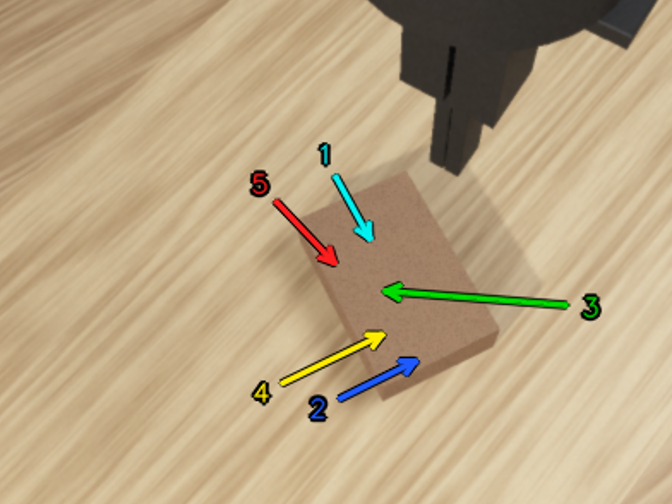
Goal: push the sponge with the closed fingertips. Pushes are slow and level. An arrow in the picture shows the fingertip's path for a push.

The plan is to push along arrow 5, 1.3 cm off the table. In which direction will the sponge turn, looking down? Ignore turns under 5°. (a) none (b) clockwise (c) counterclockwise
c
